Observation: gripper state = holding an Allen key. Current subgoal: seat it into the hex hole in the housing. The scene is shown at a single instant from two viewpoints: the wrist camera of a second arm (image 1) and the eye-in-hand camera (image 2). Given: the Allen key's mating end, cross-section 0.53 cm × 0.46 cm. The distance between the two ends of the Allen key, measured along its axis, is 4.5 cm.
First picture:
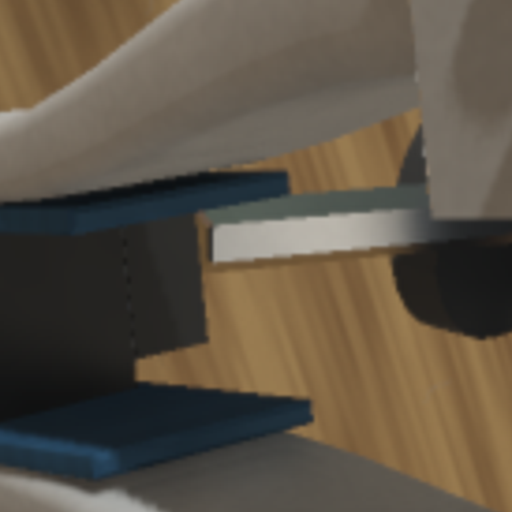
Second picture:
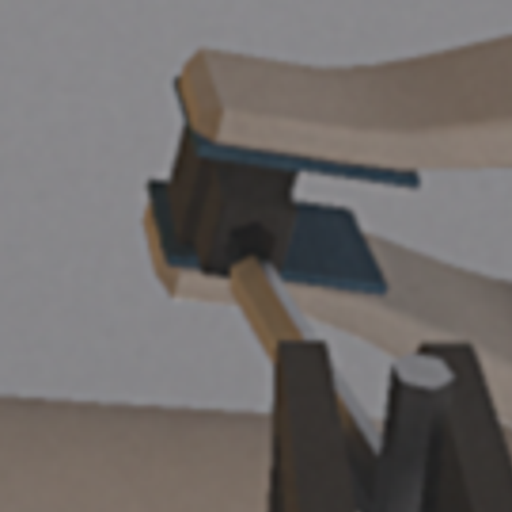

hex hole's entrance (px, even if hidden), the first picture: (160, 270)
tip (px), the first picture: (190, 238)
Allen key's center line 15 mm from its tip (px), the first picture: (353, 224)
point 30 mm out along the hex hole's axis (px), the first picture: (431, 213)
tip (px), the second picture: (249, 276)
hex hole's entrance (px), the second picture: (250, 245)
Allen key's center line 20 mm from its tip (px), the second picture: (312, 379)
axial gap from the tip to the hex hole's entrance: 3.4 mm
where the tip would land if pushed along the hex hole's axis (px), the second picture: (245, 259)
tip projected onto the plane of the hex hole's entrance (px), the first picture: (156, 245)

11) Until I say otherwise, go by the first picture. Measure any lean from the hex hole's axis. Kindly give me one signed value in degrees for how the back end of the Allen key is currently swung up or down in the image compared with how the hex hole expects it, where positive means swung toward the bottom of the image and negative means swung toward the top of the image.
+5°

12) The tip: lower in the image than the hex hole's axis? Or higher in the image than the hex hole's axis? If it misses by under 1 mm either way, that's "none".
higher

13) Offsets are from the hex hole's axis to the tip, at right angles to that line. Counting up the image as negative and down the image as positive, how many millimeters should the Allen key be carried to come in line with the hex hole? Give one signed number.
+1.8 mm

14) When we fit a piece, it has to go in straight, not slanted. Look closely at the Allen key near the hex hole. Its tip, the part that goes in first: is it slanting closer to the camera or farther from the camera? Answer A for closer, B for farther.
B

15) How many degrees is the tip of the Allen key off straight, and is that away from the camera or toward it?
8°, away from the camera

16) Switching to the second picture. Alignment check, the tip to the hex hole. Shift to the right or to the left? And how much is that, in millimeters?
right, 1.0 mm

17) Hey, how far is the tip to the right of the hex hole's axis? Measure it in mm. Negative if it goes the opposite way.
-1.0

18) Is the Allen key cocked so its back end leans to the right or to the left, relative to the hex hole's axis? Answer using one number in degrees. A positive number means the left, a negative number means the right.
-10

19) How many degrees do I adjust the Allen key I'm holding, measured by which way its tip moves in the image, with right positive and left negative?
10°
